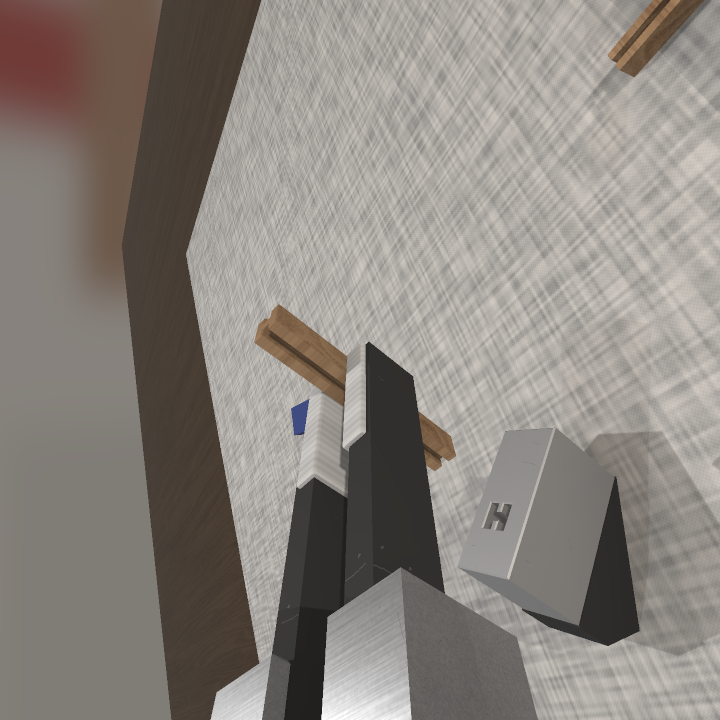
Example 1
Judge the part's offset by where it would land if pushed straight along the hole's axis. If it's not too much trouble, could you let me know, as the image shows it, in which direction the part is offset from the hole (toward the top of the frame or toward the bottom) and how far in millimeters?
Toward the top of the frame, 6.9 mm
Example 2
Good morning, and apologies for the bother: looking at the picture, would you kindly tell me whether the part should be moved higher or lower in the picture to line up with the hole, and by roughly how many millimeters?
Lower, by 6.9 mm
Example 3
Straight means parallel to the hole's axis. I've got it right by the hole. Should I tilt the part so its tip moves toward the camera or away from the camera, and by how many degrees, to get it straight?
Tip toward the camera, 4°
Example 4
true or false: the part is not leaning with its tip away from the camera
false
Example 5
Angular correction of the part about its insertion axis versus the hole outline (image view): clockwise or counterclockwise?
clockwise
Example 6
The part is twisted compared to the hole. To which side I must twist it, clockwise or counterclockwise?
Clockwise
